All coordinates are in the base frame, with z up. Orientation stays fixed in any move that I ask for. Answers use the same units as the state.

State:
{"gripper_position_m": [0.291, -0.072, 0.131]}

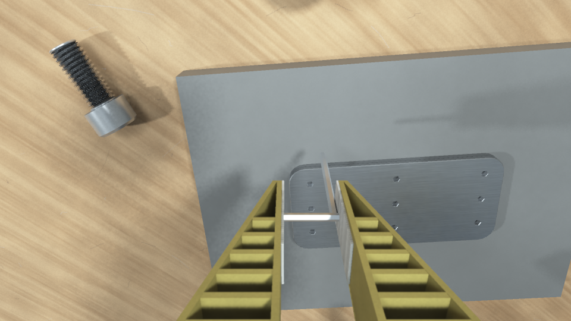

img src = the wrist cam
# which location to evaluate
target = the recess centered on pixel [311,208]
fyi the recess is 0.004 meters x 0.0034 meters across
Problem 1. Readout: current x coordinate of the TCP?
0.291
